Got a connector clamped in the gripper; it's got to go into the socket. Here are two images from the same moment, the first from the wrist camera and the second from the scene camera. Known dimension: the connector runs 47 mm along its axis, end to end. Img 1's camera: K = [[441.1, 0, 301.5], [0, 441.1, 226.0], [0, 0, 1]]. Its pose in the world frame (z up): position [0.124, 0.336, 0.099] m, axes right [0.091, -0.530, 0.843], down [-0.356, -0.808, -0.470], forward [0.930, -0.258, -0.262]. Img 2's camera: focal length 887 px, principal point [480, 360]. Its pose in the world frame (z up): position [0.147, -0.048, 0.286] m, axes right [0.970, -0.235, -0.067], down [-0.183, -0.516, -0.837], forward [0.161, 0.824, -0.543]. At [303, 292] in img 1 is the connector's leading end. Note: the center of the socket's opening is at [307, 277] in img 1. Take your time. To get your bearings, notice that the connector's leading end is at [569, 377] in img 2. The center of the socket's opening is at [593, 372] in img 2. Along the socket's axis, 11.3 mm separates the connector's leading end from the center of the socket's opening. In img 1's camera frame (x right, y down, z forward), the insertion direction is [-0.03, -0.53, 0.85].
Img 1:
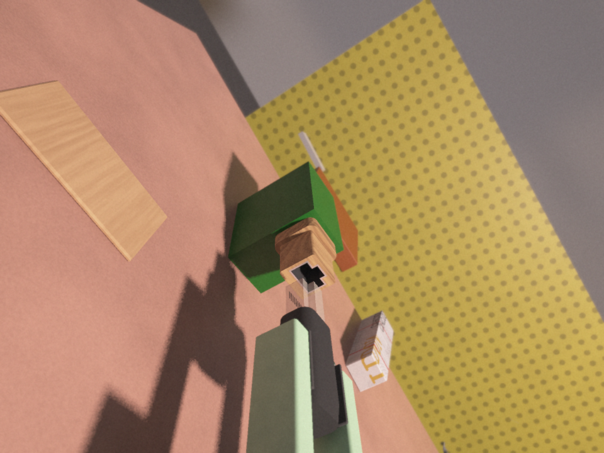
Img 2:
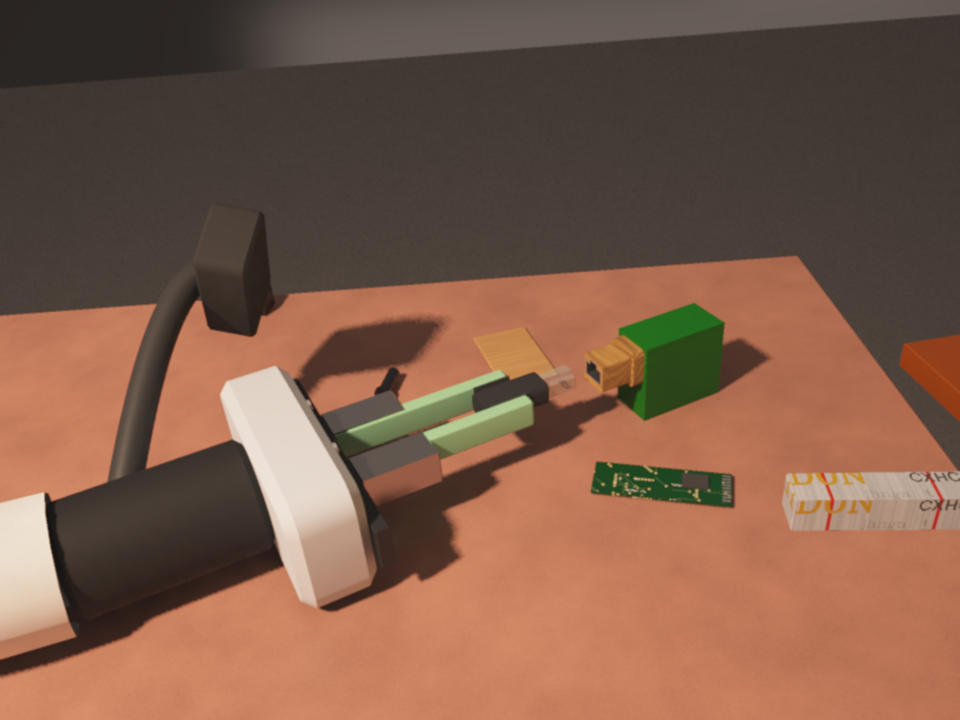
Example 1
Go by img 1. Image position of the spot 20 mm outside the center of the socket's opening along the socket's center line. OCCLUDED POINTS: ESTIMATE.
[310, 317]
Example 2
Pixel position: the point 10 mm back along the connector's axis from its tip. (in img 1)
[304, 313]
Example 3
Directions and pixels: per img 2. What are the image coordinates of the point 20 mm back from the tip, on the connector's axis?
[531, 390]
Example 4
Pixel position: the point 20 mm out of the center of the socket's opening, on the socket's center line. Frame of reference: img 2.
[556, 385]
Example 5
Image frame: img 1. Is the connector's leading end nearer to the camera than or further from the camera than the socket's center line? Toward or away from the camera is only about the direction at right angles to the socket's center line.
nearer
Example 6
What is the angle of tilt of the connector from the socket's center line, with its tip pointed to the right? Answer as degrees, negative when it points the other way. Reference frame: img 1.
0
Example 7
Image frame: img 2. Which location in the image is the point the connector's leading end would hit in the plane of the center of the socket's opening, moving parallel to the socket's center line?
[589, 369]
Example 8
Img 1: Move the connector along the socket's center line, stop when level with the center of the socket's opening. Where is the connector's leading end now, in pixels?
[302, 271]
